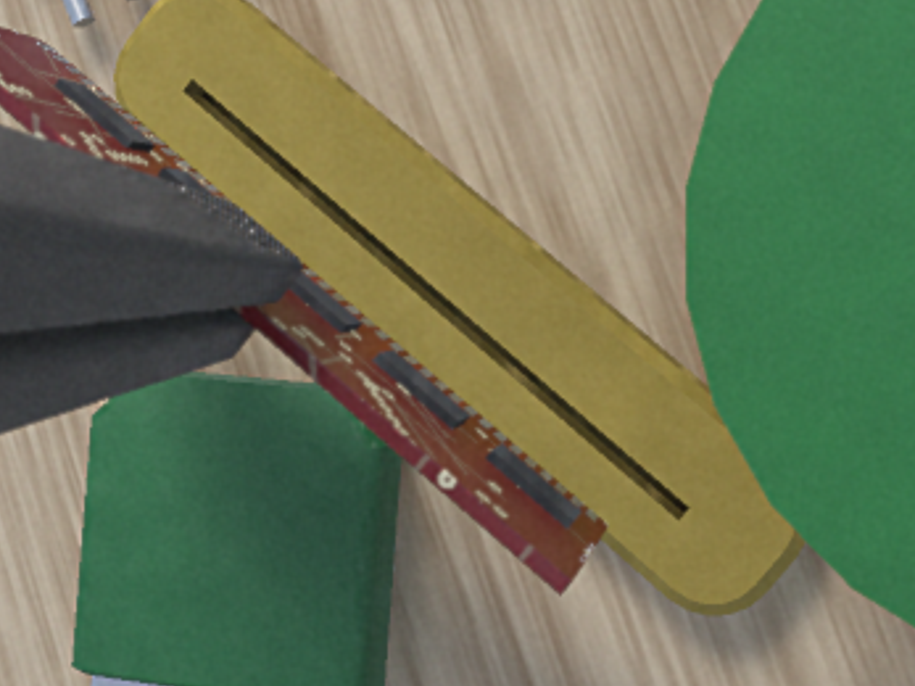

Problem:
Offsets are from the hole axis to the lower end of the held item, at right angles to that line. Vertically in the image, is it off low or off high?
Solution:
High
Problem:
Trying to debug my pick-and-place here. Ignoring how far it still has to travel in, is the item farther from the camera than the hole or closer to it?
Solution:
Farther
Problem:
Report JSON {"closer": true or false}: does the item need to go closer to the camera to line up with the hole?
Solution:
{"closer": true}
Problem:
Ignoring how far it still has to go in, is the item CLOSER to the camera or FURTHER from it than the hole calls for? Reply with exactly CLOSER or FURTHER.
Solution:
FURTHER
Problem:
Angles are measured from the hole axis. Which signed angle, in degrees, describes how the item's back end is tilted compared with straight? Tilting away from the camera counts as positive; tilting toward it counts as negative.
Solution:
-3.8°
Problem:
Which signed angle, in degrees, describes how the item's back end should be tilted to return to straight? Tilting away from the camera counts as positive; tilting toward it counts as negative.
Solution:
+3.8°
